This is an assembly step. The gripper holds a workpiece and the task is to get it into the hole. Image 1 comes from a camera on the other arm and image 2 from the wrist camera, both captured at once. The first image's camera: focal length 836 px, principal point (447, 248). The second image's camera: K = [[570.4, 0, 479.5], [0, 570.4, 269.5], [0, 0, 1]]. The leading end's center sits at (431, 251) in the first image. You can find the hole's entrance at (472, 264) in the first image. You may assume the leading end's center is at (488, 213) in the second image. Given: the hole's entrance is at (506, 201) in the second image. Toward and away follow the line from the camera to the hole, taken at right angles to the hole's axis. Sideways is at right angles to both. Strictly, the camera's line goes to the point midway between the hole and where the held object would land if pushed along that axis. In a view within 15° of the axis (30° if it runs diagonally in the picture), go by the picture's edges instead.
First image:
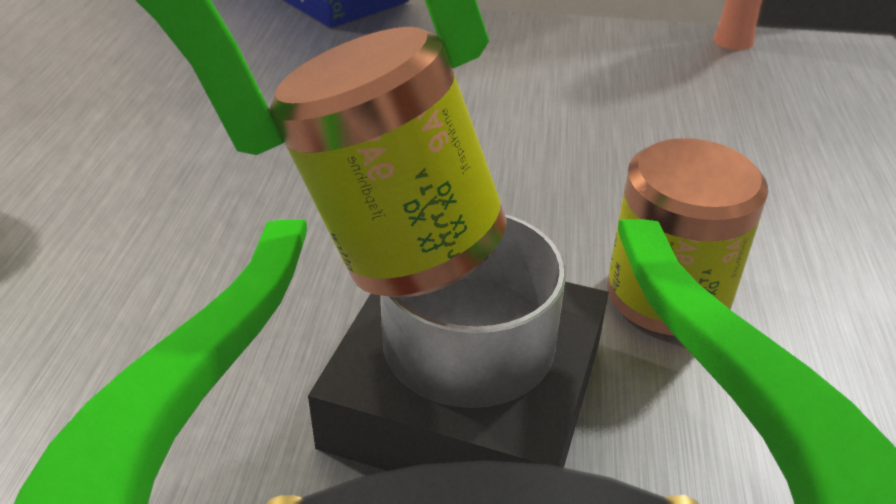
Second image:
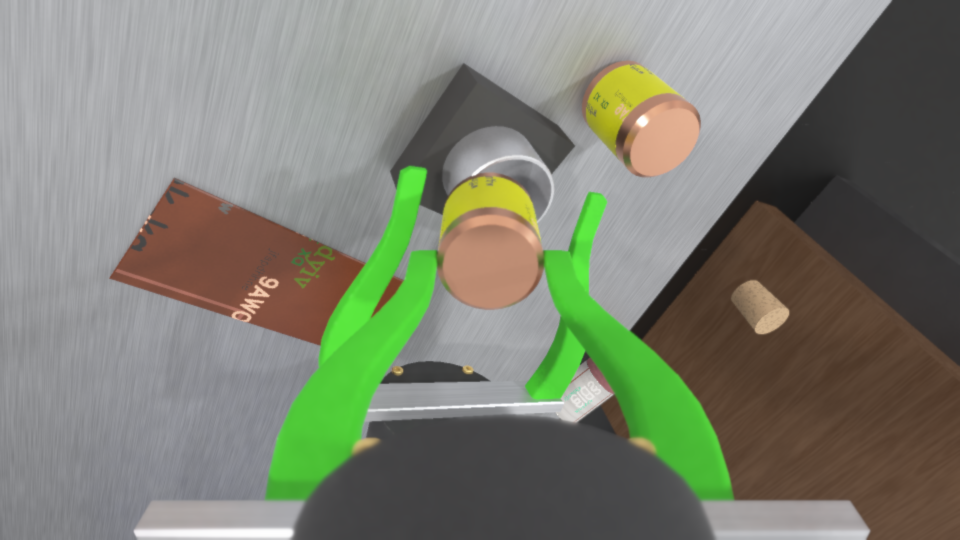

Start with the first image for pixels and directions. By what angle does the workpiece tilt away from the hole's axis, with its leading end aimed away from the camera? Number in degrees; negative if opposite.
-8

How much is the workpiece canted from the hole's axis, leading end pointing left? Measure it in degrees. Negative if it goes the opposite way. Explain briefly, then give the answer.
Leading end at (431, 251)
30 mm back along its center line: (372, 114)
If it were straight, that would be at (431, 116)
The difference has a component of 61.0 px left
At about 5.82 px/mm, that's 61.0 / 5.82 = 10.5 mm
Its back end leans asin(10.5 / 30) = 20° that way, so its leading end points right
Final answer: -20

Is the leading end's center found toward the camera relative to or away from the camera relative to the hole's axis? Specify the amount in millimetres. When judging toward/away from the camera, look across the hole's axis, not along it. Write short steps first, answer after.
The first image: leading end at (431, 251), hole at (472, 264)
The second image: leading end at (488, 213), hole at (506, 201)
Let g be the gap along the axis, d the offset away from the first image's camera, and s the offset to the right in the first image
s ≈ -8.1 mm
In the first image it looks 2.0 mm out along the axis: 0.76 g + 0.65 d + 0.02 s = 2.0
In the second image it looks 0.4 mm out along the axis: 0.65 g - 0.53 d + 0.55 s = 0.4
Solving: g = 5.2 mm, d = -2.8 mm
Final answer: 2.8 mm toward
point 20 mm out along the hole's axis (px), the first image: (476, 182)
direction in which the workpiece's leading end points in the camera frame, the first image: [0.33, 0.80, 0.50]
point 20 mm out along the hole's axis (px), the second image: (526, 235)
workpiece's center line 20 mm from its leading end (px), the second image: (489, 238)
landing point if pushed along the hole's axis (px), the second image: (484, 205)
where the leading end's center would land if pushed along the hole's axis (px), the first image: (431, 272)
